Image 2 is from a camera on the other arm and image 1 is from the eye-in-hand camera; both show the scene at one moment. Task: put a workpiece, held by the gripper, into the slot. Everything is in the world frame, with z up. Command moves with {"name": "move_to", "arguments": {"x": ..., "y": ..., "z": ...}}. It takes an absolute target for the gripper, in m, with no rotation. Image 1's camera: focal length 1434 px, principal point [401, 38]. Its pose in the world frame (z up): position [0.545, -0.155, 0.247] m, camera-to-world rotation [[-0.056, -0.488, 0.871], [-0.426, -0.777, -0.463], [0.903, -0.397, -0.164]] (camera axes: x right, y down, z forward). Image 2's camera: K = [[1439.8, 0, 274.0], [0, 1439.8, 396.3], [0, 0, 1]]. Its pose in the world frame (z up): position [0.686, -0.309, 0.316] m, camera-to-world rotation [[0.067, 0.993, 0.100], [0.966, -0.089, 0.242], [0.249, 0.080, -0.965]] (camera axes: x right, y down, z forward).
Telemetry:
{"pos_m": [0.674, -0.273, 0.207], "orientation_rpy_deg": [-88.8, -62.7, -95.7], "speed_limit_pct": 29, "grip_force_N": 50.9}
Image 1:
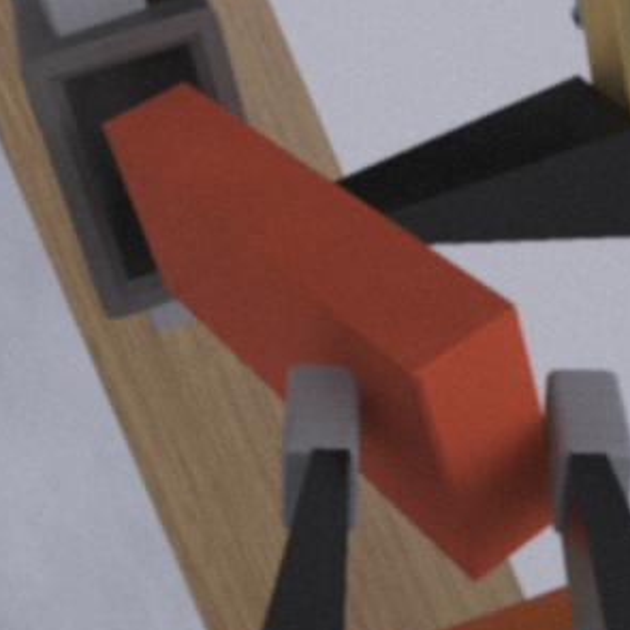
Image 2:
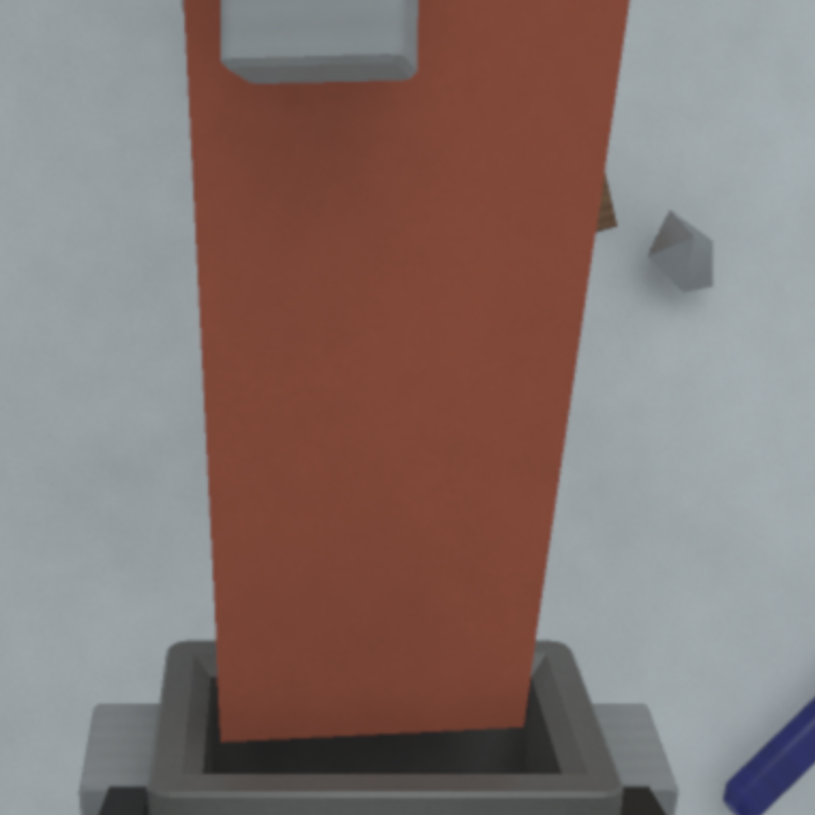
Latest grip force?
50.9 N
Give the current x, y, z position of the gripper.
[0.674, -0.273, 0.207]
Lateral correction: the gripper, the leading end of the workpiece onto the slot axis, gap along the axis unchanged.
{"name": "move_to", "arguments": {"x": 0.674, "y": -0.271, "z": 0.206}}
